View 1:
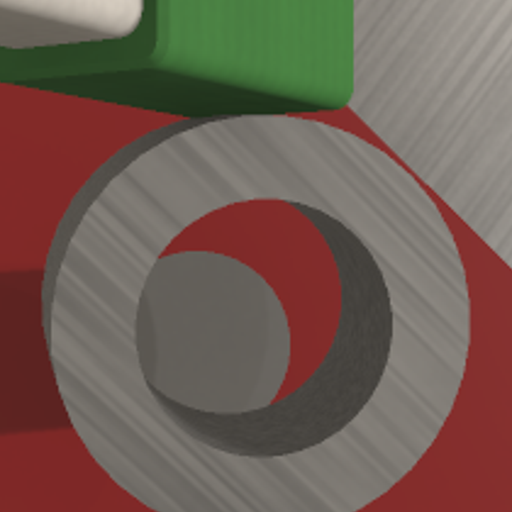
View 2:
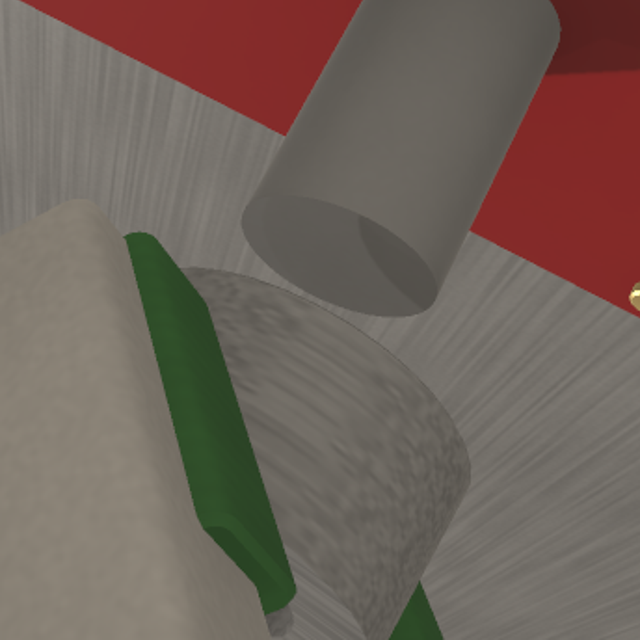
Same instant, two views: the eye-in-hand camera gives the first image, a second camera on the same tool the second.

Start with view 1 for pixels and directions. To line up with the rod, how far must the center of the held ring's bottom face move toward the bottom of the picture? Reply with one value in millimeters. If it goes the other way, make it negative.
3.5
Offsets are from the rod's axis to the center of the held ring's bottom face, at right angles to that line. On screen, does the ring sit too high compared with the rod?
Yes
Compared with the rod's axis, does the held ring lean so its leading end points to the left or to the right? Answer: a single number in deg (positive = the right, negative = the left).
0.1
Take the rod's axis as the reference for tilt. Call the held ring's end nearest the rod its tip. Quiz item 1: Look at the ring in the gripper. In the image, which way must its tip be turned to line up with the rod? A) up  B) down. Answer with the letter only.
B
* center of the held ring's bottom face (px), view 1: x=230, y=301
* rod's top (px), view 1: x=197, y=345
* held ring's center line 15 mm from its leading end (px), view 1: x=264, y=327
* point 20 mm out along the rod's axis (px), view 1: x=236, y=350
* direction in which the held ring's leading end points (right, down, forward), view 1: [-0.21, -0.13, 0.97]
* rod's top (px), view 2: x=335, y=257
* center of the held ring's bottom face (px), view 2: x=284, y=393
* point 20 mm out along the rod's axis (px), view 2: x=220, y=477
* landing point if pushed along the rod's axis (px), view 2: x=341, y=283
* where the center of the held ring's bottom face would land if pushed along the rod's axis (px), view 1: x=210, y=302
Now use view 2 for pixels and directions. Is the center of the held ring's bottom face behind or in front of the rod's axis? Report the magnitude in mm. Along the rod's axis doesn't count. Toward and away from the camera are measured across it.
behind, 3.4 mm
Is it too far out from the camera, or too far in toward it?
Too far out from the camera, 3.4 mm.
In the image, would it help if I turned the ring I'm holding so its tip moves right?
No
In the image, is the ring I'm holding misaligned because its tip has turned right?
Yes
